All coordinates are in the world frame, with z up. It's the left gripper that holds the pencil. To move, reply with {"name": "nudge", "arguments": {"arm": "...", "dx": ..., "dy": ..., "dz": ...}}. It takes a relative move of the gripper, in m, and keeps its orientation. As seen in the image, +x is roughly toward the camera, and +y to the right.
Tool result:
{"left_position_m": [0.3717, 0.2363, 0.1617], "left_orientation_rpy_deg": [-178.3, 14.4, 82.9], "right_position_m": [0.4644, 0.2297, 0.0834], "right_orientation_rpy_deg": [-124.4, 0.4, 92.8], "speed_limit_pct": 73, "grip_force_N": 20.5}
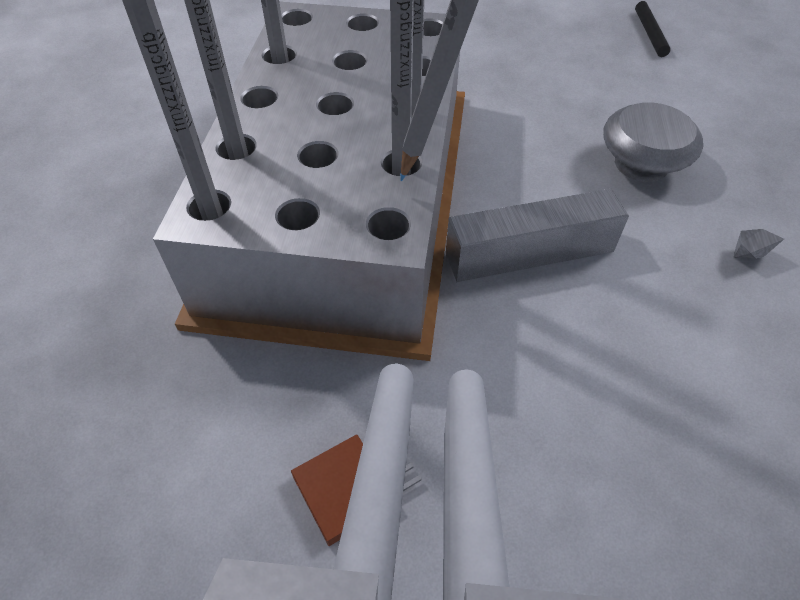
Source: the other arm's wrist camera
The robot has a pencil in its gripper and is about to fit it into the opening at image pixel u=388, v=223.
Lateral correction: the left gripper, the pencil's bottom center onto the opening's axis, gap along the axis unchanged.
{"name": "nudge", "arguments": {"arm": "left", "dx": 0.0155, "dy": -0.0023, "dz": 0.0000}}
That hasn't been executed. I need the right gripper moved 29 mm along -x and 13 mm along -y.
{"name": "nudge", "arguments": {"arm": "right", "dx": -0.0290, "dy": -0.0130, "dz": 0.0000}}
